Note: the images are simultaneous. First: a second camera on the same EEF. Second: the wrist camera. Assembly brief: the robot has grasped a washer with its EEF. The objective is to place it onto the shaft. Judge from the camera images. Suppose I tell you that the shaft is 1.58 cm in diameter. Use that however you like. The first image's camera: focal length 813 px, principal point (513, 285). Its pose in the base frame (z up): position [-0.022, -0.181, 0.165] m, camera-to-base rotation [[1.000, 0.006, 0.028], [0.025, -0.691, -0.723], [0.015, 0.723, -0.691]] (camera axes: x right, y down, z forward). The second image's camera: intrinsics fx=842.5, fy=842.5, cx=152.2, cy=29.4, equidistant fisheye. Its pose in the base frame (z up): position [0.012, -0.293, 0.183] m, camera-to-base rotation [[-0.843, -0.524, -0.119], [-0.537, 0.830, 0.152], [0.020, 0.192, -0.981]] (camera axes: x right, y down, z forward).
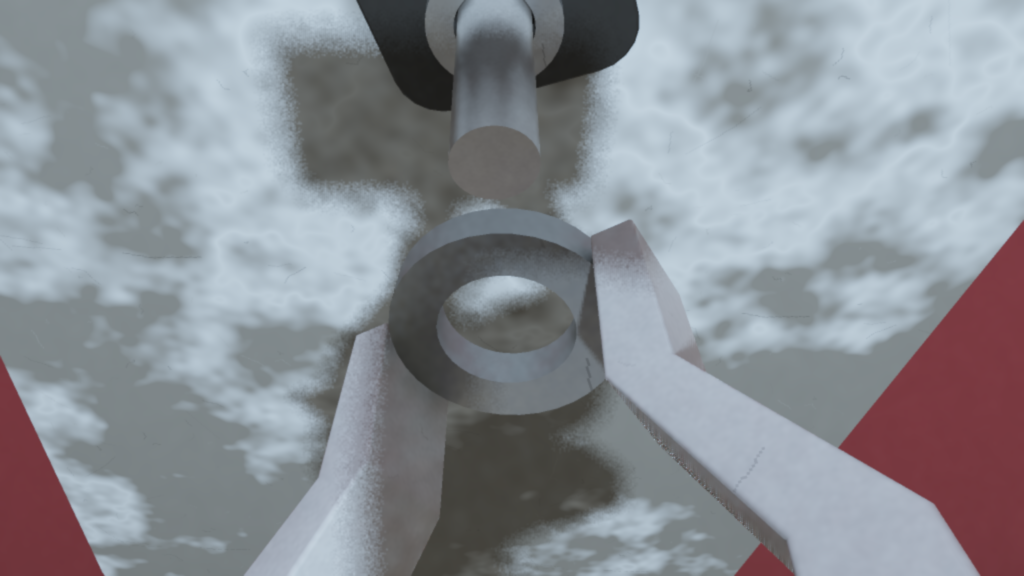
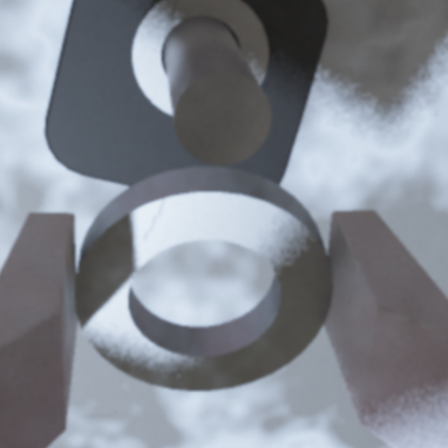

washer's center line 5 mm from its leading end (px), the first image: (506, 328)
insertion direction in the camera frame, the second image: [-0.02, -0.19, 0.98]
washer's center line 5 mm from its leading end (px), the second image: (204, 297)
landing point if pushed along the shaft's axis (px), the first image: (506, 121)
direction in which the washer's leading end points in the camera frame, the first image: [0.05, -0.61, 0.79]
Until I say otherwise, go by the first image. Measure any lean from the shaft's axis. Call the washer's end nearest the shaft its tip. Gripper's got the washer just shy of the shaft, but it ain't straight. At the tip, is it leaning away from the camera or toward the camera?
Away
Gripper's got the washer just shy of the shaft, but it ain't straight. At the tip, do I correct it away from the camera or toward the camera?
Toward
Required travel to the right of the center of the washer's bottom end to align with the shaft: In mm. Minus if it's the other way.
-2.0
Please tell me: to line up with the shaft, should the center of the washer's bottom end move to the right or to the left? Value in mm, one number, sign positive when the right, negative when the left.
-2.0
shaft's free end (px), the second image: (222, 119)
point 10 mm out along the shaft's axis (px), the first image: (494, 202)
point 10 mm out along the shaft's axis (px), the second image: (229, 139)
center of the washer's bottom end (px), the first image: (509, 303)
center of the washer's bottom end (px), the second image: (202, 271)
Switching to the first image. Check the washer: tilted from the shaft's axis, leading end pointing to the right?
yes
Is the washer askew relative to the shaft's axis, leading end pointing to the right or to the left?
right
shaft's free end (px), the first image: (494, 164)
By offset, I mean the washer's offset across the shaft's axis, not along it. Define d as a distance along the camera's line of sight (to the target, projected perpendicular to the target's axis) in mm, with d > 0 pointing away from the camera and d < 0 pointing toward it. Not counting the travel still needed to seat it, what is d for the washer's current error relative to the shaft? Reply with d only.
-8.7
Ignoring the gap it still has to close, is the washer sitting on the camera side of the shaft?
Yes
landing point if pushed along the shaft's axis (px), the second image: (183, 157)
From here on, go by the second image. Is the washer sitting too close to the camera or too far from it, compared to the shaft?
Too far
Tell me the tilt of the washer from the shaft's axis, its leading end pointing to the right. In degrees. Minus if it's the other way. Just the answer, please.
4
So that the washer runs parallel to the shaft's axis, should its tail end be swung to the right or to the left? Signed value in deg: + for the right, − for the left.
4
